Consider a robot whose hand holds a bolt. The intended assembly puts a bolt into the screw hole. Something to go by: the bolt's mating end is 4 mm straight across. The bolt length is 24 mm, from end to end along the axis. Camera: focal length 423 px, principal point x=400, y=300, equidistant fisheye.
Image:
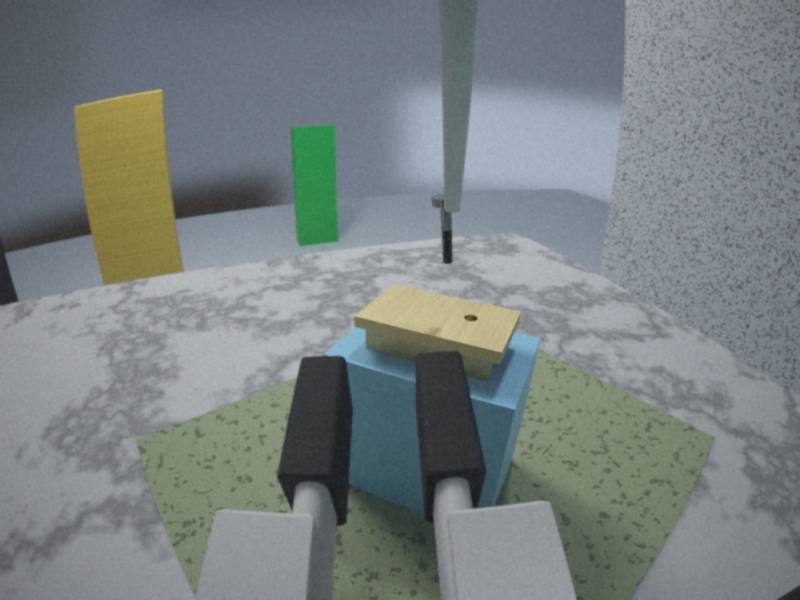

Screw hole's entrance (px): x=470, y=317
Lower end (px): x=447, y=262
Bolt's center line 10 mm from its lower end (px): x=446, y=235
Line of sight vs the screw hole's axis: 62 degrees
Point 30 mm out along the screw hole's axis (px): x=477, y=242
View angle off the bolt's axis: 69 degrees
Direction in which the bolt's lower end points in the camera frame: [0.07, 0.89, 0.44]
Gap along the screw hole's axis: 21.6 mm
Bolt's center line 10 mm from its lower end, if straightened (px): x=449, y=235
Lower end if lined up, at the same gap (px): x=475, y=264
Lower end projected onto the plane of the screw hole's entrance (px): x=444, y=315

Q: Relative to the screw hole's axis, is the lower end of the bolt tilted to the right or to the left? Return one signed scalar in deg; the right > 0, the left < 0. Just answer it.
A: 4

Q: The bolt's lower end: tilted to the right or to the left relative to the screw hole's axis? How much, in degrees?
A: Right, 4 degrees

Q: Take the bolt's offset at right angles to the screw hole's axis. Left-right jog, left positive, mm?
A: -10.2 mm

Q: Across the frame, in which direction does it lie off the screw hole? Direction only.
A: left

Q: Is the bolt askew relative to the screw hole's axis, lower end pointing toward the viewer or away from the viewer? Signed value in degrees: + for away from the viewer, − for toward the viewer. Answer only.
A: 1
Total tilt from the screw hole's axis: 5 degrees
